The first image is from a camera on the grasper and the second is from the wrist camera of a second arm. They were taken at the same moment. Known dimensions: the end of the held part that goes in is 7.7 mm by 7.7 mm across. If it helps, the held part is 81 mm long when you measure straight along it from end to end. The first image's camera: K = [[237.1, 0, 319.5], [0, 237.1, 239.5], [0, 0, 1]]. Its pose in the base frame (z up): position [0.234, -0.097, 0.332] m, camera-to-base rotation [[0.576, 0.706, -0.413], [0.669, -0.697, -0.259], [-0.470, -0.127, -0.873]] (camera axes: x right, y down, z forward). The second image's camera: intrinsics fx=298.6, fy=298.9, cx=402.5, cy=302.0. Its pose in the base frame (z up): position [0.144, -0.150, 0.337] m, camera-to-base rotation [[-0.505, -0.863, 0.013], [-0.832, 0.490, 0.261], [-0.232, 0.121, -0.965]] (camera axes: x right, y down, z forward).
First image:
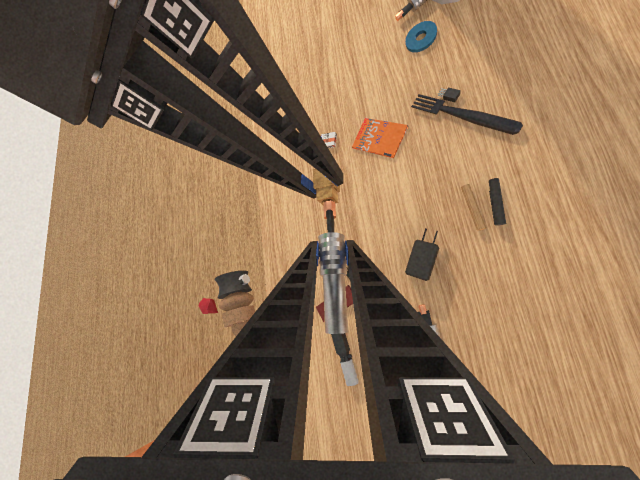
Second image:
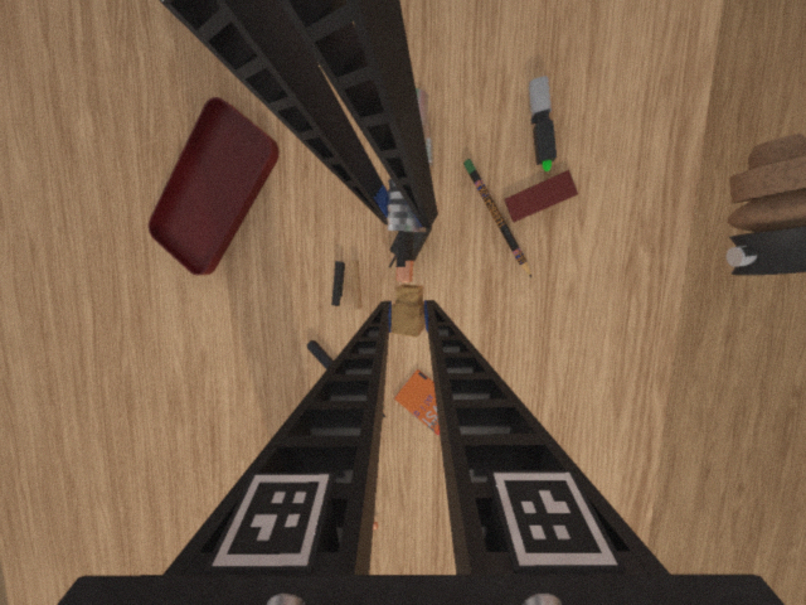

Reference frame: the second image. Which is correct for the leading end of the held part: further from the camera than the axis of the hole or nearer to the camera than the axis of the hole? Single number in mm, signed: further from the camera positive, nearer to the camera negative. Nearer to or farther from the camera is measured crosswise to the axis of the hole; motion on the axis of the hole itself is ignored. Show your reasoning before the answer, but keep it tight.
The second image: tip at (404,281), hole at (410,286)
The first image: tip at (329,203), hole at (327,201)
Let g be the gap along the axis, d the offset away from the second image's camera, and s the offset to the right in the second image
s ≈ -3.3 mm
In the second image it looks 2.5 mm out along the axis: 0.99 g + 0.17 d = 2.5
In the first image it looks 1.0 mm across the axis (right is positive): 0.61 d - 0.79 s = 1.0
Solving: g = 3.0 mm, d = -2.6 mm
Final answer: -2.6
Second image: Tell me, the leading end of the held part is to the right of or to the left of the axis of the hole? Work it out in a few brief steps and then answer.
Tip at (404,281), hole at (410,286)
Gap along the axis ≈ 3.0 mm
Pushed straight in, it lands at (403,287)
Its miss has a component of 6.5 px to the left
Scale that way ≈ 2.01 px/mm
Offset = 6.5 / 2.01 = 3.2 mm
Final answer: Left
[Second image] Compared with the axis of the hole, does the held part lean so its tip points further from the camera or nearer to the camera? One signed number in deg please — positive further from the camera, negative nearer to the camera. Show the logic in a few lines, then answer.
If it were straight, the held part would be seen about 81° from end-on
It's seen about 81° from end-on
Its tail end leans 81 - 81 = 0°
Final answer: 0
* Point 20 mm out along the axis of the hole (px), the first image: (329,229)
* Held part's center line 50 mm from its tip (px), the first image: (333,278)
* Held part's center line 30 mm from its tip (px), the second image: (407,217)
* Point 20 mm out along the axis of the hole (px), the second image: (412,246)
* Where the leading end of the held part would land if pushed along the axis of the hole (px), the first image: (329,198)
